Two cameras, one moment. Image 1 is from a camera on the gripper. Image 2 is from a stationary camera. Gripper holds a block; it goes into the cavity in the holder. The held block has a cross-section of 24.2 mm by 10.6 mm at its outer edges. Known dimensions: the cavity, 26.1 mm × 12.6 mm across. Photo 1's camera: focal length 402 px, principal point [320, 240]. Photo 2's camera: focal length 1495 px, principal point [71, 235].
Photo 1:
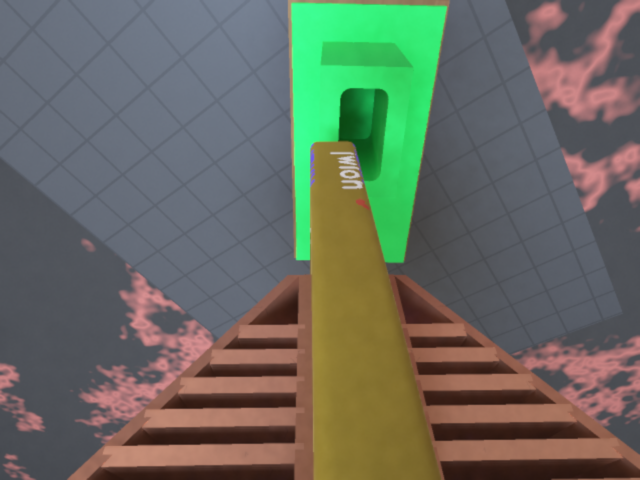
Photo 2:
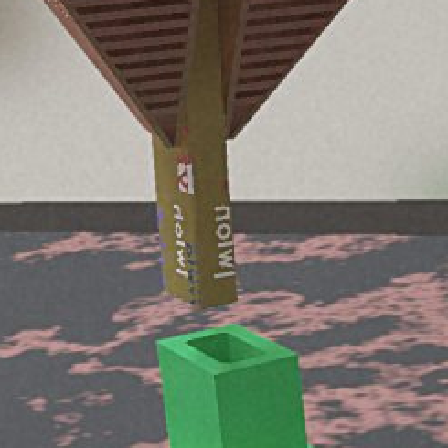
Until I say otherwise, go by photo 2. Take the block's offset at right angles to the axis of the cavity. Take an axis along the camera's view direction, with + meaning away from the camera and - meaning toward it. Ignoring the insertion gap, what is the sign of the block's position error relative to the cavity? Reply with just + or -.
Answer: -
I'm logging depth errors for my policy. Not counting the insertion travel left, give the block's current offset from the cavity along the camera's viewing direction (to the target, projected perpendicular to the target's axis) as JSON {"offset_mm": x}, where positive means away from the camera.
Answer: {"offset_mm": -9.4}
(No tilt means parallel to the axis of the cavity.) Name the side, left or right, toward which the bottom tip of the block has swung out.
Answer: left
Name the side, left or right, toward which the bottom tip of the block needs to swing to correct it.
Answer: right
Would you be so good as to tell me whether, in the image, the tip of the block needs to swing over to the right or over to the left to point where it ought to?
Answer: It needs to swing 2° over to the right.
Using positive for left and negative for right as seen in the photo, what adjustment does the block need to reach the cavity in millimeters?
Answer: -4.8 mm
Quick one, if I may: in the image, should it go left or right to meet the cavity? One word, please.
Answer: right
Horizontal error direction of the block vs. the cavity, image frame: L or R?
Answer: L
